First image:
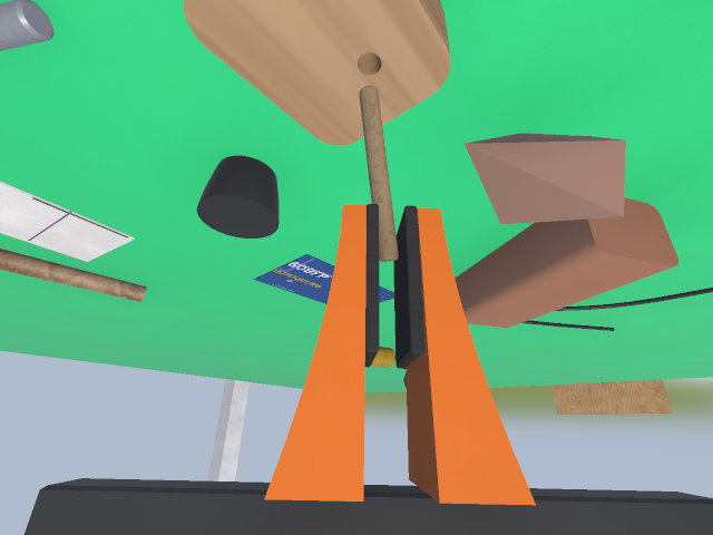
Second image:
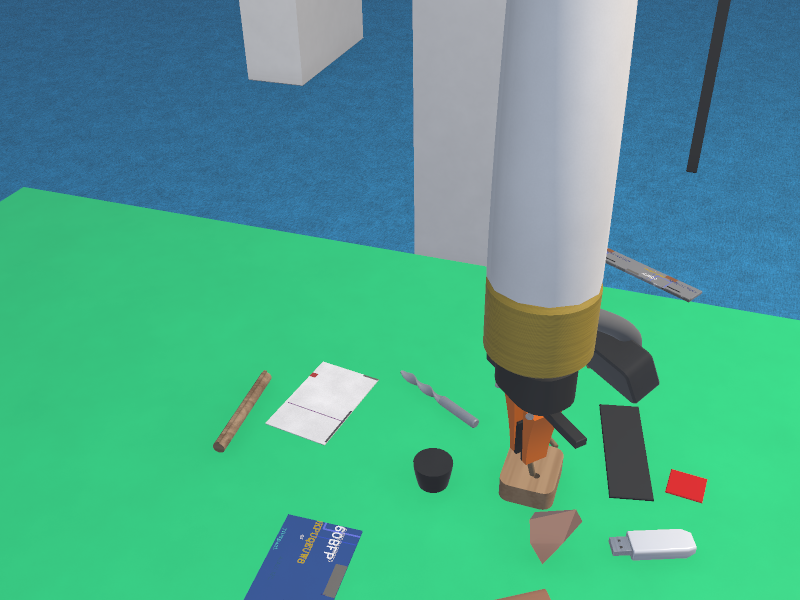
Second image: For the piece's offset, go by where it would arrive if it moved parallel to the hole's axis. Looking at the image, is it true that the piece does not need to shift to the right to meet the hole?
No
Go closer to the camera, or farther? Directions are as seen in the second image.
Farther.
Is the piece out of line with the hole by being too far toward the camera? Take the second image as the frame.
Yes
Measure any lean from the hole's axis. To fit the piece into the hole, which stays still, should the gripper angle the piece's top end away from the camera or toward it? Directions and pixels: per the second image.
Angle the top end 17.8 degrees away from the camera.
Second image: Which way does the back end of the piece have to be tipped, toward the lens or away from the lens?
Away from the lens
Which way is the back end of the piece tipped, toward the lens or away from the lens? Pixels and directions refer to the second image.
Toward the lens
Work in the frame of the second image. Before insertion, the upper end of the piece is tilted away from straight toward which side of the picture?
Left
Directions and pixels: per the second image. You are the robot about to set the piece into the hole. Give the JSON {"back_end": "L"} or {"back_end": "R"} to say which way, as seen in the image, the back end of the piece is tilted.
{"back_end": "L"}
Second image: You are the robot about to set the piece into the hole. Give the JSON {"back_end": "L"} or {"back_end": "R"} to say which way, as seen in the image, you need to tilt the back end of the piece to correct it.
{"back_end": "R"}
